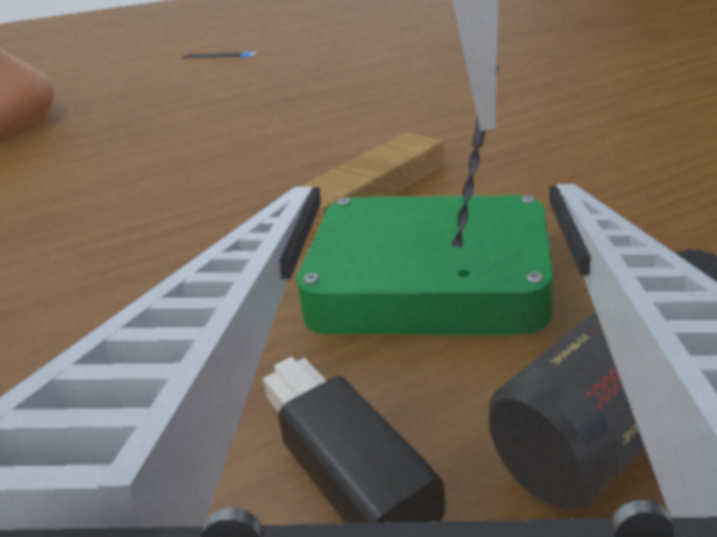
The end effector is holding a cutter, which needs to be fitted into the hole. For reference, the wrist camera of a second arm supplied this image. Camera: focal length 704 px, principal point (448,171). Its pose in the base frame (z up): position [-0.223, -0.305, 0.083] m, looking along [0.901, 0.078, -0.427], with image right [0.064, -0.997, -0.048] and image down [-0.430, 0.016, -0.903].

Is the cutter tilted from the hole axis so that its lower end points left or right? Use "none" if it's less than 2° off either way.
left
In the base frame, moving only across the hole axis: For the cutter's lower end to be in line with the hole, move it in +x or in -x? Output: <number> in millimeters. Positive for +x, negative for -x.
4.0
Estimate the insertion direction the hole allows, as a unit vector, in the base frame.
[0.00, 0.00, -1.00]
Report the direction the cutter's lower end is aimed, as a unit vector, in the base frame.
[-0.46, 0.21, -0.86]
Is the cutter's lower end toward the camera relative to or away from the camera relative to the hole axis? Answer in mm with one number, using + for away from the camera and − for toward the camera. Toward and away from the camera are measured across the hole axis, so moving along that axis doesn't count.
-3.9
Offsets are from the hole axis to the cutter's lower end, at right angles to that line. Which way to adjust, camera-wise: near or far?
Far.
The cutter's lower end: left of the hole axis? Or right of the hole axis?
left
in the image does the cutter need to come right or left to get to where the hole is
right
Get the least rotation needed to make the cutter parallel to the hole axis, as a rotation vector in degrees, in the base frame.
[-13, -28, 0]
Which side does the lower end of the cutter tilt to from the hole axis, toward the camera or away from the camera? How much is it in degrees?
toward, 27°
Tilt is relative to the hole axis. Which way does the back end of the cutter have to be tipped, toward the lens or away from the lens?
Toward the lens
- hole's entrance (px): (463,273)
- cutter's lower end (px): (456,247)
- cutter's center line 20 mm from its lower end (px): (470,177)
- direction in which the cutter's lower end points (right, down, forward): [-0.20, 0.98, -0.03]
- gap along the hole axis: 11.5 mm
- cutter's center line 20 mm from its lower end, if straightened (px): (453,183)
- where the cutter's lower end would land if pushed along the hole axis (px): (458,281)
